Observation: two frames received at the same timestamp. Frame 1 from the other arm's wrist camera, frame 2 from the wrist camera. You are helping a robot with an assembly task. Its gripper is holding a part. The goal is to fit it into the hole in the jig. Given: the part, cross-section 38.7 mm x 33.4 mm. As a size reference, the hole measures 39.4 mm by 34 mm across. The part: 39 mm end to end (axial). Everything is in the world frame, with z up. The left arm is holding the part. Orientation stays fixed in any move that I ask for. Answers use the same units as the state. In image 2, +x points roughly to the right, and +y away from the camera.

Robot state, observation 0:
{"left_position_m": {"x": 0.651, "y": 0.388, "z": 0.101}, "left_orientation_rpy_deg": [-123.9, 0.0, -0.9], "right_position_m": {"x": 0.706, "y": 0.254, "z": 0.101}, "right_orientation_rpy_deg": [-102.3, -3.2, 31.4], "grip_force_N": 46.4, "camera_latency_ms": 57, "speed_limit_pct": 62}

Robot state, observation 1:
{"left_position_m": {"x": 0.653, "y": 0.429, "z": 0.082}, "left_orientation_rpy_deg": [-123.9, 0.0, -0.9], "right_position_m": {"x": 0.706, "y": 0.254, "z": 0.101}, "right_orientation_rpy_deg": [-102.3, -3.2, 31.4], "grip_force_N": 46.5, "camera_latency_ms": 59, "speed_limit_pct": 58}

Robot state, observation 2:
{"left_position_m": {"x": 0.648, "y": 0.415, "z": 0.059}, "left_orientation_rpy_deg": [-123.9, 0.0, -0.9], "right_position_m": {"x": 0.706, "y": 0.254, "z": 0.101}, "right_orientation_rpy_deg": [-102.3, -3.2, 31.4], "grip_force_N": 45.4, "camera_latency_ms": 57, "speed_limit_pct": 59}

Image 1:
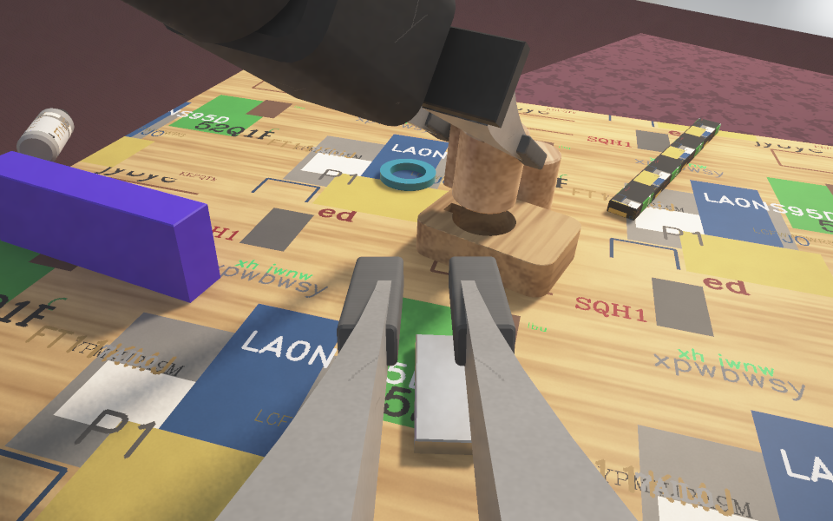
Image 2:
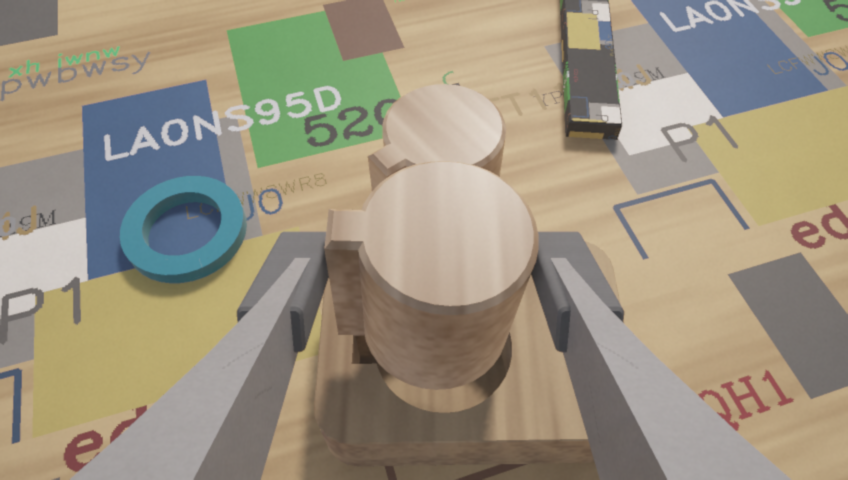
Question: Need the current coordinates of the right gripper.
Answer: {"x": 0.706, "y": 0.254, "z": 0.101}
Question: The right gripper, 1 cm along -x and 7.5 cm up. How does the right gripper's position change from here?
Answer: {"x": -0.010, "y": 0.000, "z": 0.075}
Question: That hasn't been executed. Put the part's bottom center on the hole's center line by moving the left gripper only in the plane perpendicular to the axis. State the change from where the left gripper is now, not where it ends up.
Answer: {"x": 0.002, "y": -0.001, "z": 0.000}
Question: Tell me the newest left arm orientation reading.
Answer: [-123.9, 0.0, -0.9]
